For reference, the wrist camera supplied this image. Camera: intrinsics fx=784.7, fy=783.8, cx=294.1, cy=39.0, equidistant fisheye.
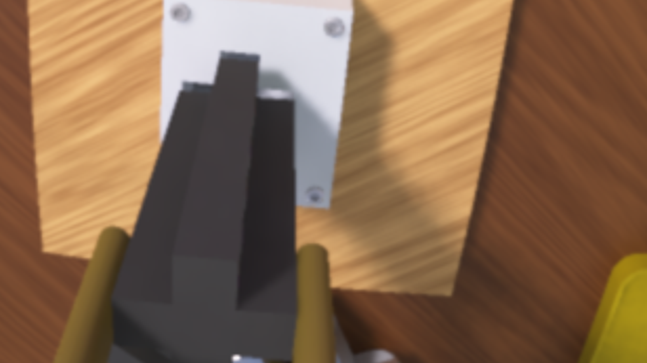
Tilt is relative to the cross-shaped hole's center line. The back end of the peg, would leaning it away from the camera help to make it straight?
Yes
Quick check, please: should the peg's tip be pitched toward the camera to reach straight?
Yes
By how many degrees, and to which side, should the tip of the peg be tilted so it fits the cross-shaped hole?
3° to the right
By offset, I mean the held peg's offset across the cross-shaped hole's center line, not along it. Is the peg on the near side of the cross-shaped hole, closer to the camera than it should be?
Yes
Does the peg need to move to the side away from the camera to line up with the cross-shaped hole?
Yes
